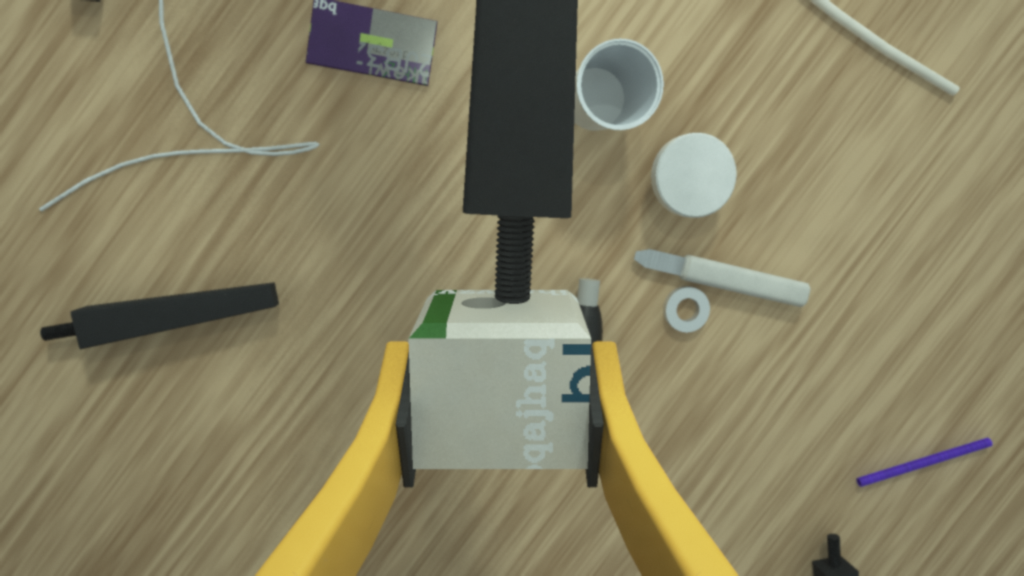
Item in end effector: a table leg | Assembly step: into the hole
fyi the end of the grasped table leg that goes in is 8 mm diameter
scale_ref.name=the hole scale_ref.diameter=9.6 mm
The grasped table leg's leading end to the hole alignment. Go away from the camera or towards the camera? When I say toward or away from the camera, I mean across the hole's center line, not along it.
towards
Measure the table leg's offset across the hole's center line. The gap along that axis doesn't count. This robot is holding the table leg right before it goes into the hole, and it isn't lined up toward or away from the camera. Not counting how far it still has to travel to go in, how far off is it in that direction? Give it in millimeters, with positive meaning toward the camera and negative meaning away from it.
-1.8 mm
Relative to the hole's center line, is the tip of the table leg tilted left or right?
left
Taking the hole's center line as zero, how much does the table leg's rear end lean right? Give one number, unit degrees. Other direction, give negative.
2
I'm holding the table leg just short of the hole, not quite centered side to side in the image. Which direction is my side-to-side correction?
Leftward.
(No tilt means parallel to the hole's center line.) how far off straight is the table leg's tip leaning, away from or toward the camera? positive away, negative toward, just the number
+7°
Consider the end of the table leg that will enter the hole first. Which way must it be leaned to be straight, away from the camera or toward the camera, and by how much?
Toward the camera, 7°
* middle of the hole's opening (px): [483, 302]
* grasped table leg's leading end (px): [512, 297]
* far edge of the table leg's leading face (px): [512, 291]
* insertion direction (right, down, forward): [0.00, 0.97, 0.23]
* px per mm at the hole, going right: 4.7
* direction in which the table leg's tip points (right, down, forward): [-0.04, 0.94, 0.34]
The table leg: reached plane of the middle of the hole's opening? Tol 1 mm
yes
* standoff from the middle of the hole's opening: 0.6 mm
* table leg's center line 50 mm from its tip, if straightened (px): [512, 54]
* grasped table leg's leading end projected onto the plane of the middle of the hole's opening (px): [512, 300]
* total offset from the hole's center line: 6.4 mm
